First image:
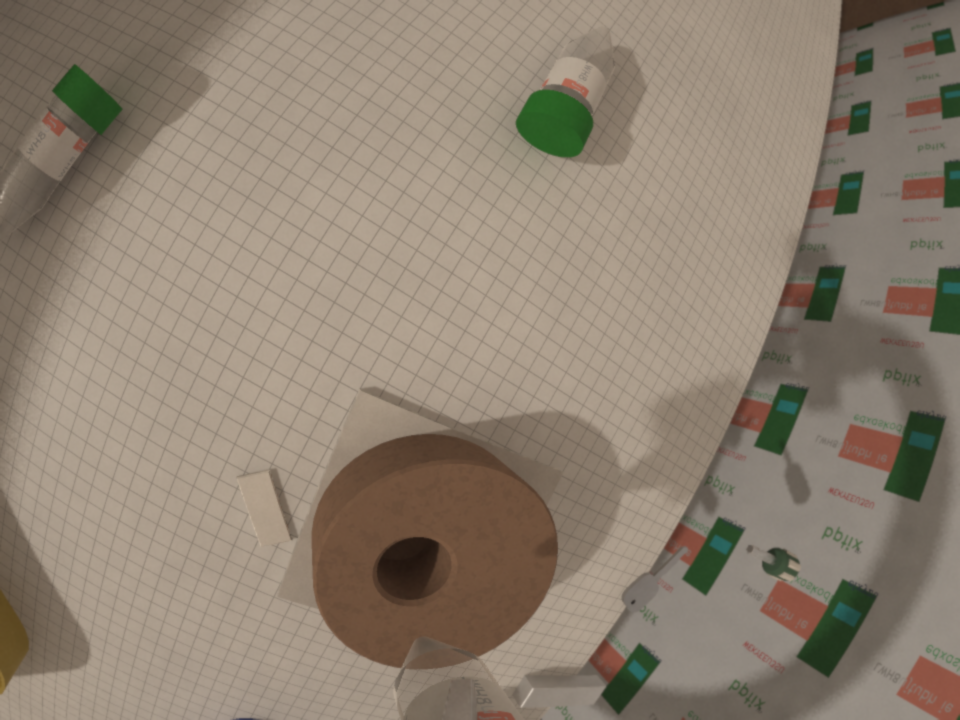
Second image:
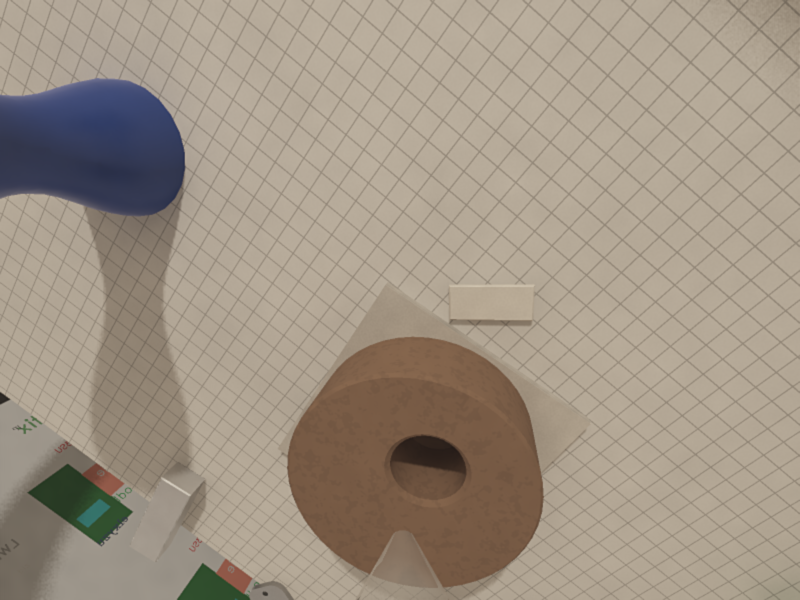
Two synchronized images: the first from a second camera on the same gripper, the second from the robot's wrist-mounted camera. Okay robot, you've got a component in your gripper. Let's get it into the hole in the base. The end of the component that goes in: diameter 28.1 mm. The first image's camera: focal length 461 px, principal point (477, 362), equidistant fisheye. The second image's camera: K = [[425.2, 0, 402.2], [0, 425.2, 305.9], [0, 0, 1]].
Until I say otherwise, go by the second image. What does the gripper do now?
Swing the component's tail end 10° left, pivoting on its tip. Move the component 3.7 mm right and 6.8 mm farther from the camera. Then guide it straight in.
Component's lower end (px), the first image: (422, 645)
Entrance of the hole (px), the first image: (415, 572)
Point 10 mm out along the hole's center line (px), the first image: (421, 585)
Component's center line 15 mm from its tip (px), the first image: (433, 669)
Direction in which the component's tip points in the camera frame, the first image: [-0.32, 0.05, 0.95]
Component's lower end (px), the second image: (402, 539)
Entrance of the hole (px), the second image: (427, 471)
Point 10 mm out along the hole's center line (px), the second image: (423, 489)
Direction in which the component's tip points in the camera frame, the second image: [0.00, -0.33, 0.95]
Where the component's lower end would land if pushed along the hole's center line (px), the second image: (420, 455)
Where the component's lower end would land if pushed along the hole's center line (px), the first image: (399, 581)
